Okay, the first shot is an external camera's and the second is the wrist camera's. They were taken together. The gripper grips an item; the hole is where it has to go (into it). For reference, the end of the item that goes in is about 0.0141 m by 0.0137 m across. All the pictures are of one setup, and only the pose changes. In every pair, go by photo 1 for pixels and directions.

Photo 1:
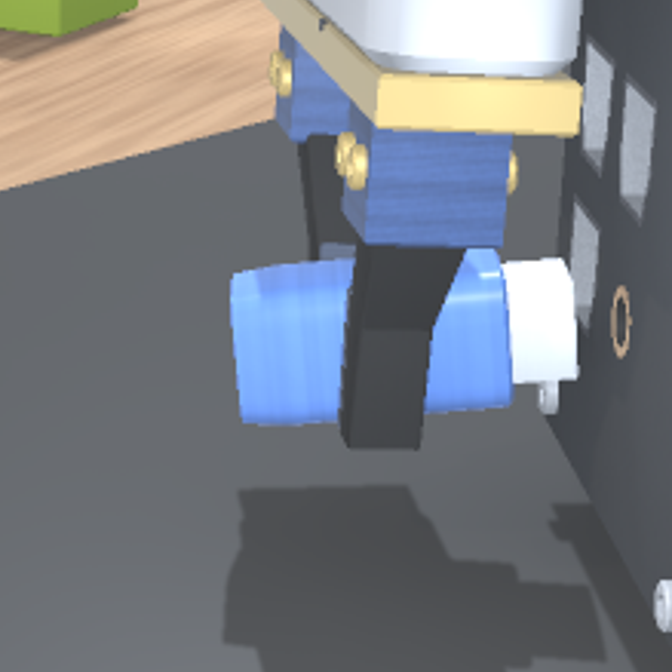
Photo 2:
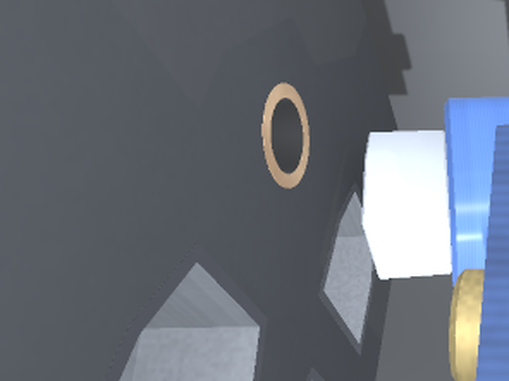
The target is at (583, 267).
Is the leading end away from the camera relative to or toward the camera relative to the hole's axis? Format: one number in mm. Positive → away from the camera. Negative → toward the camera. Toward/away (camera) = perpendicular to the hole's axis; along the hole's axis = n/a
-2.1
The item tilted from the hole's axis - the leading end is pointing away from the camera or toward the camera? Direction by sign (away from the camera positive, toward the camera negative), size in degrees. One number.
-7.4

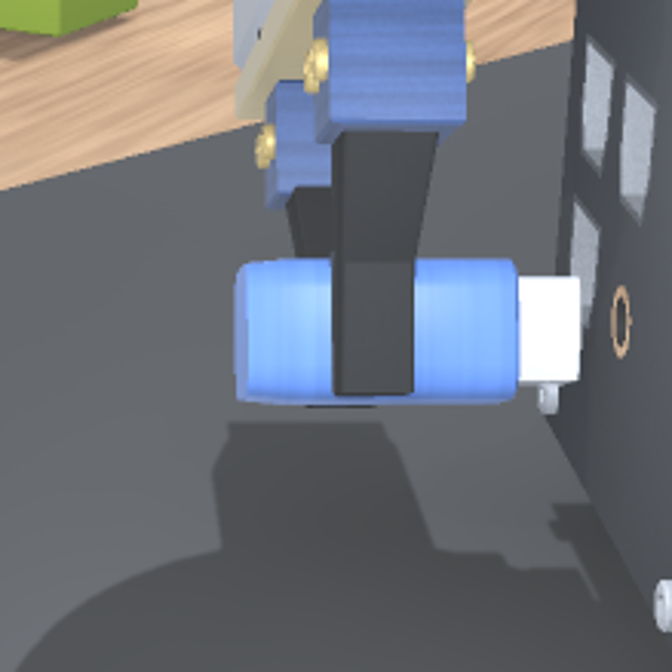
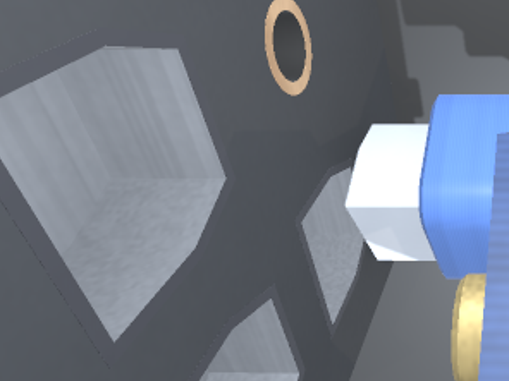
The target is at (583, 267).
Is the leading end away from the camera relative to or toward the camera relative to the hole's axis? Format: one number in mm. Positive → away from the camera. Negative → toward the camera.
2.5
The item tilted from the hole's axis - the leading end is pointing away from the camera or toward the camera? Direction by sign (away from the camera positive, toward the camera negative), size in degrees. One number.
0.0

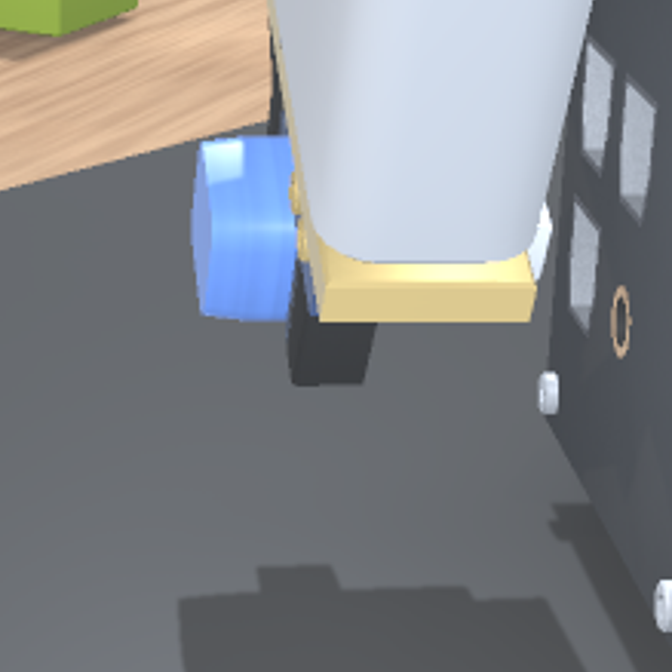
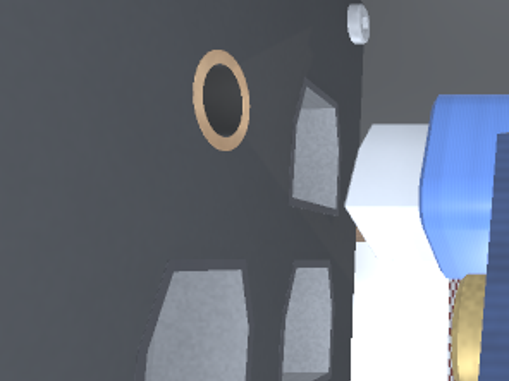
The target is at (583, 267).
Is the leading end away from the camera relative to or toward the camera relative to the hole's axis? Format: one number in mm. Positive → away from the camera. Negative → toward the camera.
-1.6
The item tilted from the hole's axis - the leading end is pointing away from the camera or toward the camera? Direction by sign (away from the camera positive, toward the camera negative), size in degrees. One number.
2.5

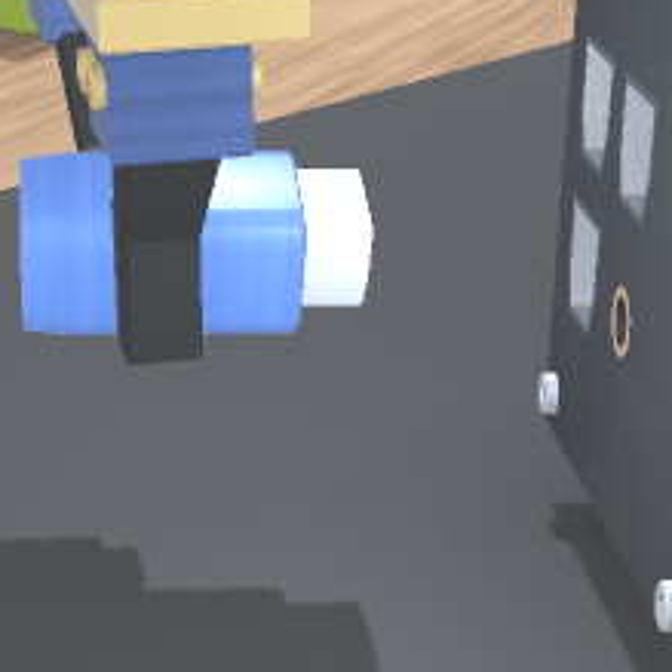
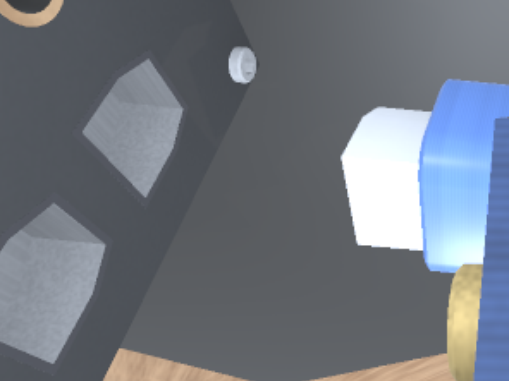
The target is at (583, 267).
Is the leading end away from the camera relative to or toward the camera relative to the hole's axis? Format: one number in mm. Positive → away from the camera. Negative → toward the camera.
-2.8
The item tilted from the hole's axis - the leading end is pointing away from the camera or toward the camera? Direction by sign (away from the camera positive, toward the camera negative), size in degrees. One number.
1.2

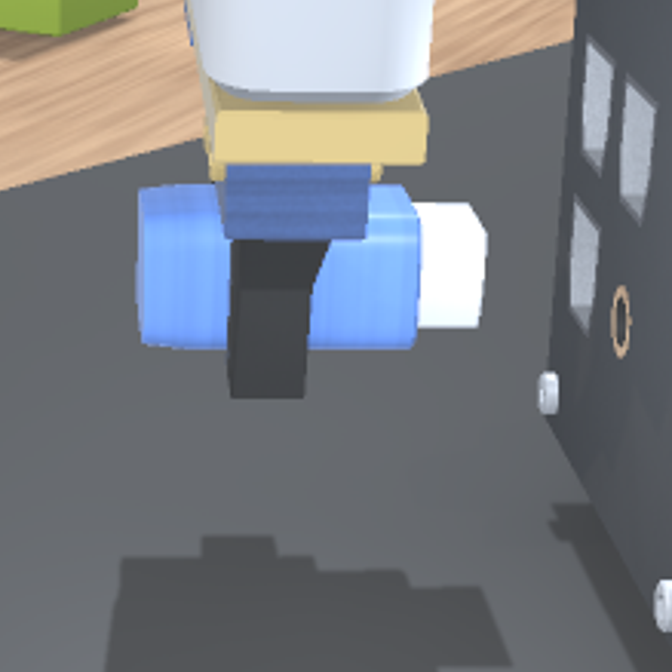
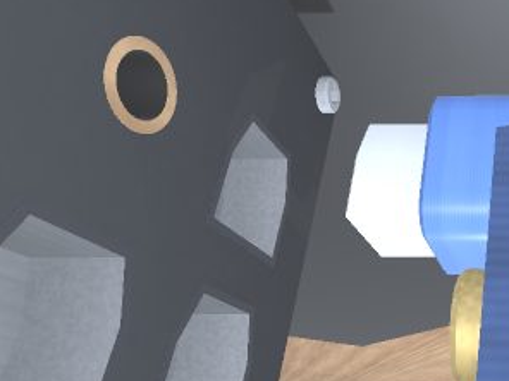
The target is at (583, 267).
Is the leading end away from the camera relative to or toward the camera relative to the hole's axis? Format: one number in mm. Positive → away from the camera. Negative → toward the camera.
0.0
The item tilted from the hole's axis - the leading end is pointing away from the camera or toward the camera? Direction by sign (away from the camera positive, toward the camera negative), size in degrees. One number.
0.0
